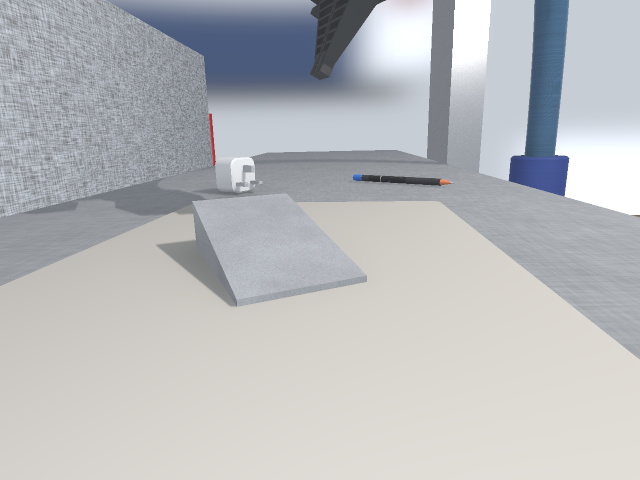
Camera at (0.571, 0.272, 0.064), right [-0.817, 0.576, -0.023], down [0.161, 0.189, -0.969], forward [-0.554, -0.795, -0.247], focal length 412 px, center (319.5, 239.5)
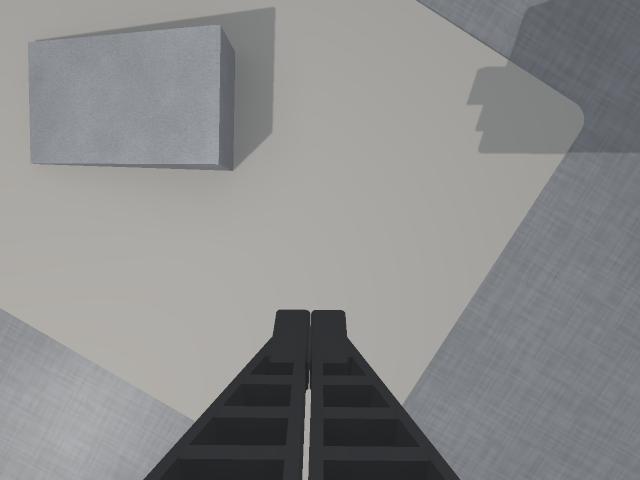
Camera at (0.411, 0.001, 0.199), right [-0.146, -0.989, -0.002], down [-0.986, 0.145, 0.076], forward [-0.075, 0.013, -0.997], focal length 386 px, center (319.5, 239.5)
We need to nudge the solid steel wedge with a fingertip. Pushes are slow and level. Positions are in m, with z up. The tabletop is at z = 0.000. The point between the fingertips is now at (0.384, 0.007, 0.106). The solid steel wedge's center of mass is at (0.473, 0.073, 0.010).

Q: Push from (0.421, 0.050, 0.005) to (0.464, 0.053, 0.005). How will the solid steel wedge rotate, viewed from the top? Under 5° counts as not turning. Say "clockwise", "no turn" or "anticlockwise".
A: anticlockwise
